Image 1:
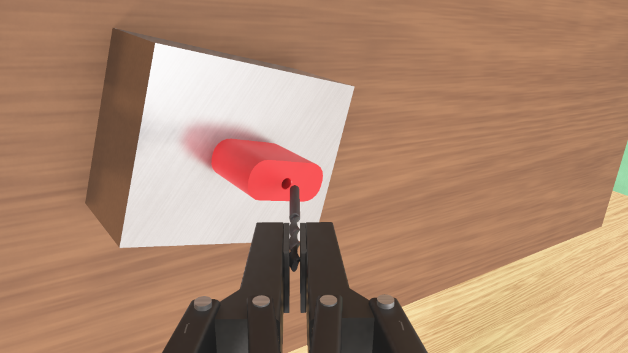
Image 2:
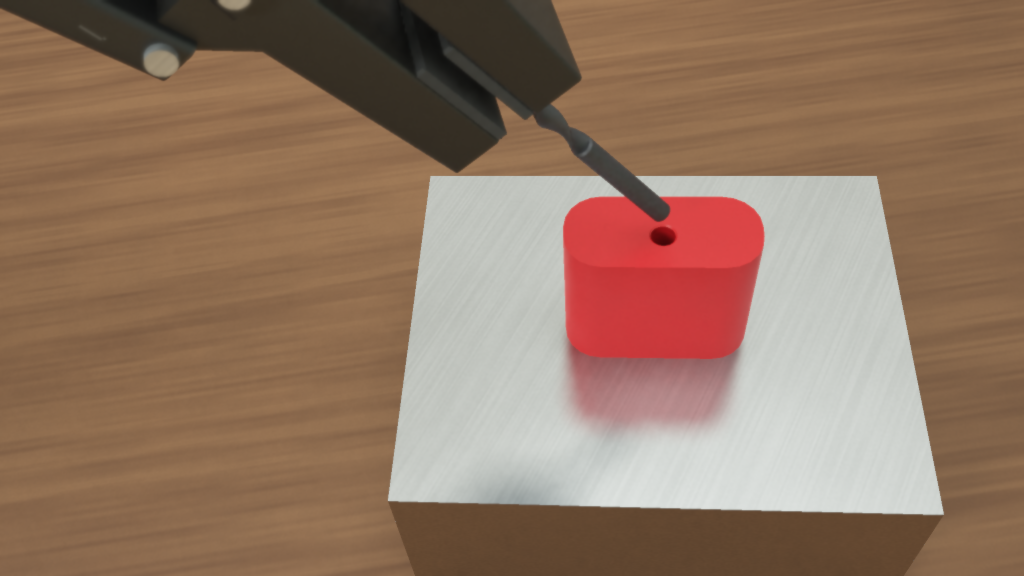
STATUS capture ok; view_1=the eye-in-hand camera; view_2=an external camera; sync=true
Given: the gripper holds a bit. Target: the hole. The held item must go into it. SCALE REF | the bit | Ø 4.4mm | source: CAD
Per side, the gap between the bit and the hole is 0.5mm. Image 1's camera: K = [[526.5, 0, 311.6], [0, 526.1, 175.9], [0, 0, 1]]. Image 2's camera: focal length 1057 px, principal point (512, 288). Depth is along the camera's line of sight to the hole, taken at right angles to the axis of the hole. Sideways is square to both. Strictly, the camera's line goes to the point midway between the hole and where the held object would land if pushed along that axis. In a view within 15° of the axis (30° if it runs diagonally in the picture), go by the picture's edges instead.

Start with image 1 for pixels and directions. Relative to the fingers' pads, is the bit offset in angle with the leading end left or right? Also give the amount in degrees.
0 degrees
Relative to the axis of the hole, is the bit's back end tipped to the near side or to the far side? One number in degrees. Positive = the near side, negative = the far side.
29
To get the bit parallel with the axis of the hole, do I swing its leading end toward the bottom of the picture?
Yes
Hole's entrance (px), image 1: (286, 183)
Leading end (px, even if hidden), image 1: (294, 189)
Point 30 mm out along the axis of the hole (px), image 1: (326, 207)
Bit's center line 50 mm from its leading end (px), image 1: (294, 242)
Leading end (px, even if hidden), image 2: (662, 213)
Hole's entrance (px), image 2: (663, 235)
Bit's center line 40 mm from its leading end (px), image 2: (550, 119)
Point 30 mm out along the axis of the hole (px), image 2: (672, 136)
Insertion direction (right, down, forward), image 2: [0.06, 0.59, 0.81]
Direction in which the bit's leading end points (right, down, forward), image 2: [0.61, 0.37, 0.70]
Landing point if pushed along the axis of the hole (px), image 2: (660, 235)
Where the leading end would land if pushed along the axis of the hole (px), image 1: (285, 183)
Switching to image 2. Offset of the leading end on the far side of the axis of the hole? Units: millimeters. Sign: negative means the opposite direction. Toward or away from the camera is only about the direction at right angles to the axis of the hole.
-0.1
